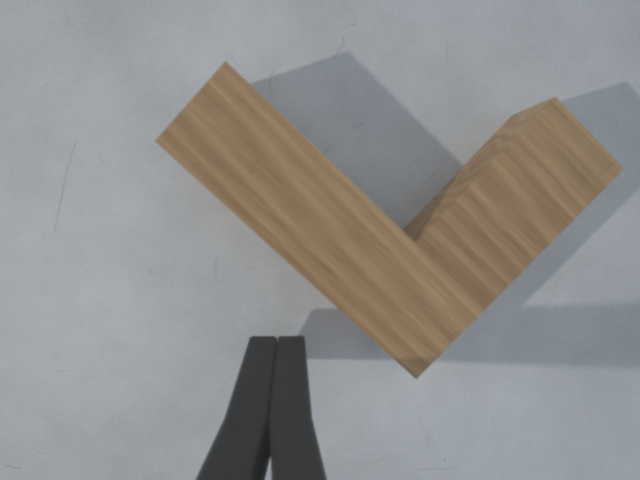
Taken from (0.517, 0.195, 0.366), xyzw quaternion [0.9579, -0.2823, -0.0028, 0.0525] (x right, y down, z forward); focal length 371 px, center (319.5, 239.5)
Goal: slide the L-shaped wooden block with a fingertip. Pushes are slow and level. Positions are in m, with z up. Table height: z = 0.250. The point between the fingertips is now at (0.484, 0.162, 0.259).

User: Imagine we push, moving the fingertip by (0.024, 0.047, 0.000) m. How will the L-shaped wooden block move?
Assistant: It slides, and turns clockwise by about 20° (seen from above).

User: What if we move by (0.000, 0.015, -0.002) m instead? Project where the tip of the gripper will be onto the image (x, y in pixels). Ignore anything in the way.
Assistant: (251, 312)

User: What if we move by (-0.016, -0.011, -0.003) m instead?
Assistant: (256, 405)
